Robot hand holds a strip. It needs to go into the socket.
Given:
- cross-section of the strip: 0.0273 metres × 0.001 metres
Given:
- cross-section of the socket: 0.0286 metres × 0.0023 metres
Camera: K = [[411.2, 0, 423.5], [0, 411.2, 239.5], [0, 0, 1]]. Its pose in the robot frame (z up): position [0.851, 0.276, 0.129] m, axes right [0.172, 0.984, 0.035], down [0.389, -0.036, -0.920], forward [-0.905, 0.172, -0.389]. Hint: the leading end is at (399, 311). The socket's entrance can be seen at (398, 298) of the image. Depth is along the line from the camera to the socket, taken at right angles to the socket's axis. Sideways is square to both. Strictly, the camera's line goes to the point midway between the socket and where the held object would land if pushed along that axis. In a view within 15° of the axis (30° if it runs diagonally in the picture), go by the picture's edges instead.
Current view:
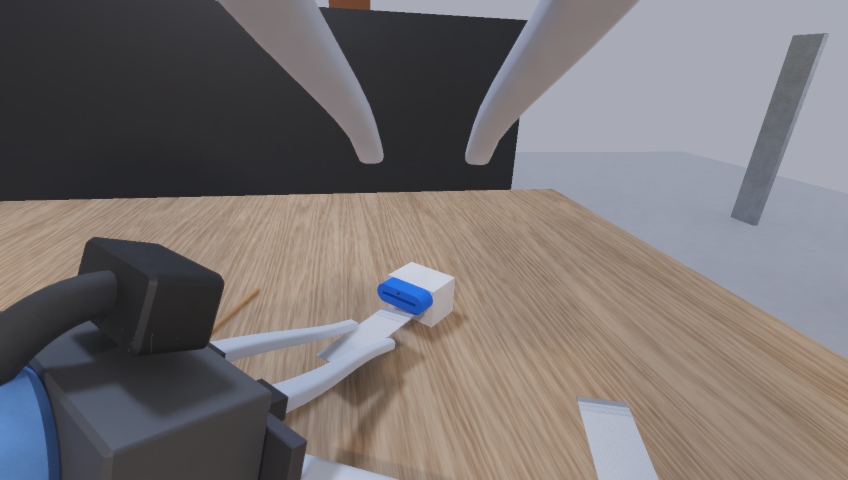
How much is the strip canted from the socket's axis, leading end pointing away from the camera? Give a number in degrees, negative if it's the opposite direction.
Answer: -6
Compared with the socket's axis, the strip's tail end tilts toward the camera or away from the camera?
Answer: Away
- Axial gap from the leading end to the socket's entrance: 12 mm
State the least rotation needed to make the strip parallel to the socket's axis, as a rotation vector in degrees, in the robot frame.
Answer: [-4, -4, 3]
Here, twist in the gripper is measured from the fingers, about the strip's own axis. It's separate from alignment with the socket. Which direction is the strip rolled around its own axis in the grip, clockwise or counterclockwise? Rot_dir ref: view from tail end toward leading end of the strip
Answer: Counterclockwise
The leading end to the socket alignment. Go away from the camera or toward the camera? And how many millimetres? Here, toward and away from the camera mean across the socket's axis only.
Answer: 8 mm away
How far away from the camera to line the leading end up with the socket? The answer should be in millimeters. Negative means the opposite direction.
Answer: +8
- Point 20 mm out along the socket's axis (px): (379, 311)
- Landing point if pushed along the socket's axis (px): (410, 303)
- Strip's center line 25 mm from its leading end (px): (371, 331)
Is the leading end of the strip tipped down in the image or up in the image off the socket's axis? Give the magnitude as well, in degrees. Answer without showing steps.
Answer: 2° up
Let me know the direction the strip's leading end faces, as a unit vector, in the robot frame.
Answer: [-0.66, 0.75, 0.10]
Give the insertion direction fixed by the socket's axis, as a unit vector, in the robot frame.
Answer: [-0.70, 0.72, 0.00]
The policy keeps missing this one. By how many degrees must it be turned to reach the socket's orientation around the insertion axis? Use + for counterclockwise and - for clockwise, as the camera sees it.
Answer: -11°
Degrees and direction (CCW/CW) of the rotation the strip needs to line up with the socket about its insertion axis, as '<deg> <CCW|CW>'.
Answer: 11 CW
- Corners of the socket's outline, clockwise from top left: (382, 290), (415, 304), (414, 307), (382, 293)
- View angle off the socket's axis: 48°
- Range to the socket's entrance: 28.8 cm
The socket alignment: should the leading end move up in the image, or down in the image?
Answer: Up
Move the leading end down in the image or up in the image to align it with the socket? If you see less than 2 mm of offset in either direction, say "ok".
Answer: Up
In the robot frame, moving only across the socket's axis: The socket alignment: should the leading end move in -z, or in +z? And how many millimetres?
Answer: 1 mm -z
